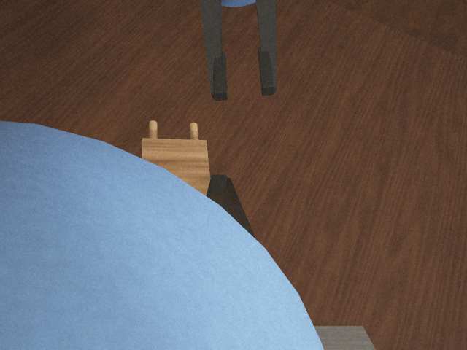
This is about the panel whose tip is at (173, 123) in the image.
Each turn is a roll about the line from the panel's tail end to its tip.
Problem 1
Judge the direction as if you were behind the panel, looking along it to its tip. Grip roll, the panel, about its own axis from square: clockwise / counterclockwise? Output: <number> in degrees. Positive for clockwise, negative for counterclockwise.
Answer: 11

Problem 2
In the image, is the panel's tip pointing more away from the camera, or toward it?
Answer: Away
